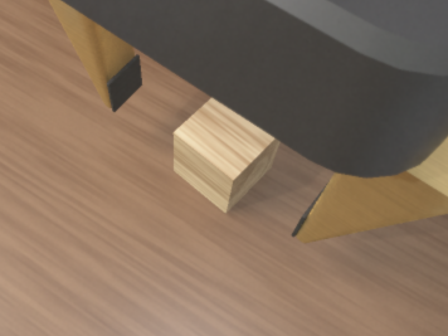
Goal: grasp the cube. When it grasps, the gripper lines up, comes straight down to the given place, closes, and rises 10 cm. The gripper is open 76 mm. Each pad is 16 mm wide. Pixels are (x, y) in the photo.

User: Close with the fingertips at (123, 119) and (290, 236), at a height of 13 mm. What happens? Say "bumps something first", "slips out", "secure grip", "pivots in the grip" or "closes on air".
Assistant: secure grip
